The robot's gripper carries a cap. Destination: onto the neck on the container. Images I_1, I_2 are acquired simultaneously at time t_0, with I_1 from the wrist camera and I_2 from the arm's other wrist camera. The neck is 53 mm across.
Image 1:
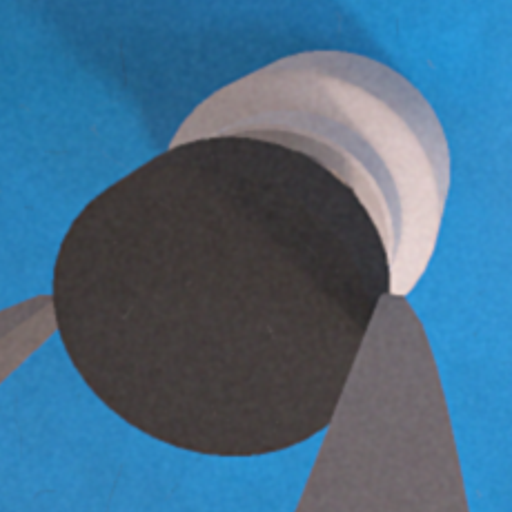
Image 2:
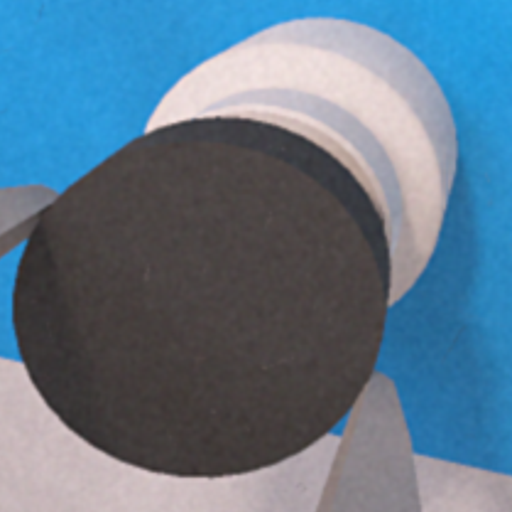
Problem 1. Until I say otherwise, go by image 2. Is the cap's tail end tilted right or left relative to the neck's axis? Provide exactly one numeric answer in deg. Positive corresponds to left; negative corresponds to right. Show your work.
Leading end at (227, 273)
10 mm back along its center line: (212, 300)
If it were straight, that would be at (206, 301)
The difference has a component of 5.6 px right
At about 5.95 px/mm, that's 5.6 / 5.95 = 0.9 mm
Its tail end leans asin(0.9 / 10) = 5° that way, so its leading end points left
=> -5
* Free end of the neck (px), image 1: (272, 241)
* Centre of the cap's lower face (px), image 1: (246, 275)
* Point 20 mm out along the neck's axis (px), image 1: (240, 281)
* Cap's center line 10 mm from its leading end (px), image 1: (223, 302)
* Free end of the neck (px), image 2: (259, 234)
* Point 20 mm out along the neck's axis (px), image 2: (222, 281)
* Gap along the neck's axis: 17.2 mm
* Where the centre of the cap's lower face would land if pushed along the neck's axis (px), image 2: (258, 233)
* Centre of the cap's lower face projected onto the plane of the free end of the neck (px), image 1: (273, 241)
